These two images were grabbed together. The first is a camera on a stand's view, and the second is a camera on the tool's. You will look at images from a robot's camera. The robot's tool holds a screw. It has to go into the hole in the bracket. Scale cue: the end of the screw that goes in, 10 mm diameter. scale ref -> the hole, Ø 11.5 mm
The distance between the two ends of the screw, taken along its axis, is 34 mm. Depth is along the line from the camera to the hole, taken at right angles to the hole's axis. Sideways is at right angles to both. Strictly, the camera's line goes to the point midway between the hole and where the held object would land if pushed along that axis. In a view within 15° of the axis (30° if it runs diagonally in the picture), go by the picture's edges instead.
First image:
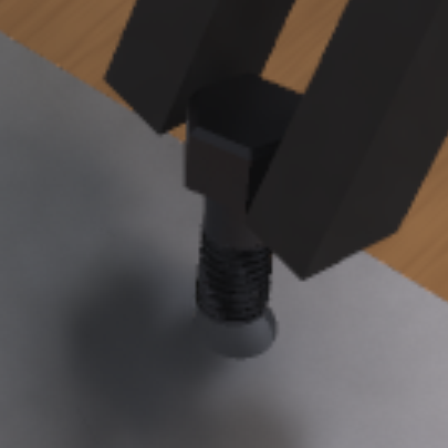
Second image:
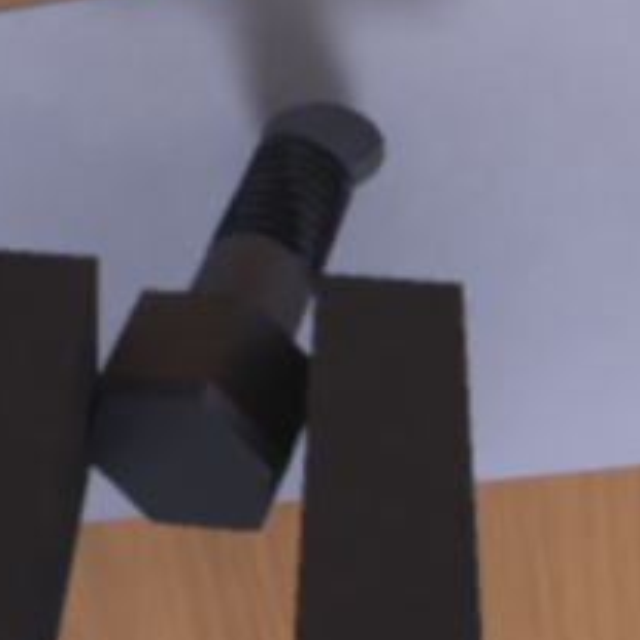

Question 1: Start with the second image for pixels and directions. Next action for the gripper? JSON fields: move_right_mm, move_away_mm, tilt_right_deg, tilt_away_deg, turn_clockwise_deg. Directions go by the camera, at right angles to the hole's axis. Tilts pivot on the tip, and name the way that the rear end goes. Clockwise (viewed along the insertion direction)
{"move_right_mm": 1.5, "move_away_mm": 0.0, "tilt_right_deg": 14, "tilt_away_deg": 4, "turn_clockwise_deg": 0}
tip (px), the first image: (231, 303)
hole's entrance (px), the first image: (234, 323)
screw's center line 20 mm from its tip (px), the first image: (242, 190)
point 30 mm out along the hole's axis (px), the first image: (278, 193)
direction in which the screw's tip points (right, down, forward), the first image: [0.05, 0.78, 0.62]
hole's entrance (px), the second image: (322, 148)
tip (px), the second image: (304, 171)
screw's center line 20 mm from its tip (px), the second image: (234, 331)
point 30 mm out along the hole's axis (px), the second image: (306, 427)
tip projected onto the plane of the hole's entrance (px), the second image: (306, 147)
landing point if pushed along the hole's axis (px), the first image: (227, 315)
